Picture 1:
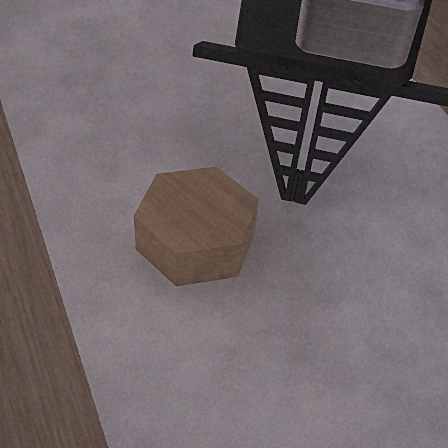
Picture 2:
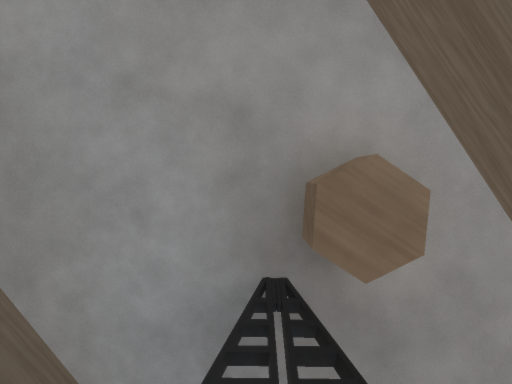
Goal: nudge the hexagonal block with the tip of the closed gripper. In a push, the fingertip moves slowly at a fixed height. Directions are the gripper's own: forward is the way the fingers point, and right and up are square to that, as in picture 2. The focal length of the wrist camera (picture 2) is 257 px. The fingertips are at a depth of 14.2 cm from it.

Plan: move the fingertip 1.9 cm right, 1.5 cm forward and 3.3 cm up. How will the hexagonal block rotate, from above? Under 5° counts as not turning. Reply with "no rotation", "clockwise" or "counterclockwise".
clockwise

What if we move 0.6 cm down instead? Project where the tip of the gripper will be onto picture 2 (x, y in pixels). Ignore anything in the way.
(273, 289)

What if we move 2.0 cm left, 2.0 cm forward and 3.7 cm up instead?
(240, 204)

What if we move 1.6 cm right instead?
(304, 282)

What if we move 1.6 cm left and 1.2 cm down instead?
(246, 297)

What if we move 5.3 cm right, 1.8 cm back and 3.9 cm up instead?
(407, 251)
